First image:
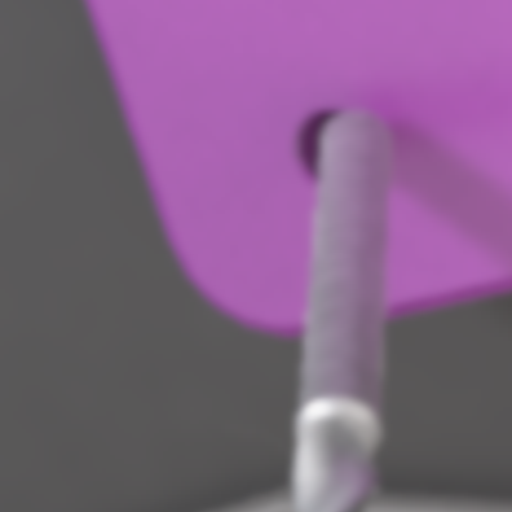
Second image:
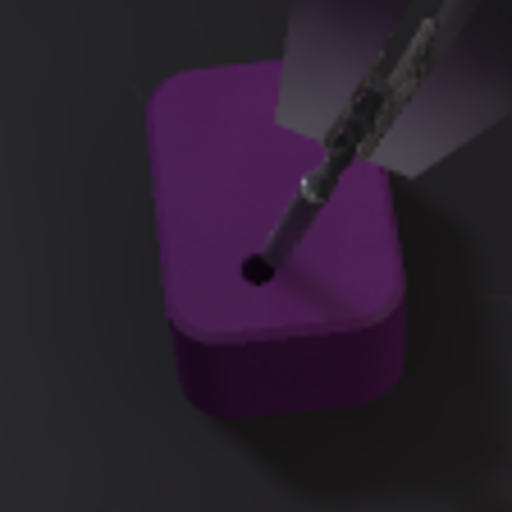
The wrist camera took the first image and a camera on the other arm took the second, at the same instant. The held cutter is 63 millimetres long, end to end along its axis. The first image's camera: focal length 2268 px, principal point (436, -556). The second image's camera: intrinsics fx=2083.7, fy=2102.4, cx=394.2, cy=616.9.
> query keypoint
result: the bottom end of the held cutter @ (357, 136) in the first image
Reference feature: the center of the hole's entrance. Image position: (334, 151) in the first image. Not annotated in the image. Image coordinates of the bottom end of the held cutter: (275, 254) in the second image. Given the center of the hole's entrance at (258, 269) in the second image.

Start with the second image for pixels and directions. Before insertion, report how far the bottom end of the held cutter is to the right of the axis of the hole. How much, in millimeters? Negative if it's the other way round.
3

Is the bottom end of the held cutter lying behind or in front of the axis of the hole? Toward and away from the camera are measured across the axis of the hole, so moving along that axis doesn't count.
Behind

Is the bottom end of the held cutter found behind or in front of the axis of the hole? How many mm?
1 mm behind

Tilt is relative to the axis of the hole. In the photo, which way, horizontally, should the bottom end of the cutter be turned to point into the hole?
Right

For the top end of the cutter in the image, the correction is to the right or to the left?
left

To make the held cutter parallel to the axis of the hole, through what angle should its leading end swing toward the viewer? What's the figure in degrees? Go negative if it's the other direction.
17

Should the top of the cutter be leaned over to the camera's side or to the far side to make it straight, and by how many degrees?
To the far side, 17 degrees.
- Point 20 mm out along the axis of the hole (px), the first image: (208, 278)
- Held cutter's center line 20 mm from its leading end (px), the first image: (345, 338)
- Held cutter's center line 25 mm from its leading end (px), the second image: (311, 195)
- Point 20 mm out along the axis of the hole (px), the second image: (250, 186)
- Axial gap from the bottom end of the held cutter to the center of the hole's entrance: 2 mm
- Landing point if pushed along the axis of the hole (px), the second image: (276, 261)
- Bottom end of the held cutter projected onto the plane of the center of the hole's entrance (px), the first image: (366, 127)

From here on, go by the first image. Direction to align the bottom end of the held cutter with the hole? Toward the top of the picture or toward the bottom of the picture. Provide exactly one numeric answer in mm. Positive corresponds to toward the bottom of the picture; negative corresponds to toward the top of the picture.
2

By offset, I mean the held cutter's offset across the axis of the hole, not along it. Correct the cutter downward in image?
Yes

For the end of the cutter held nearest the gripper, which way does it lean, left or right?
right

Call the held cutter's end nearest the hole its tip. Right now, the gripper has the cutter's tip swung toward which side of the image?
Left
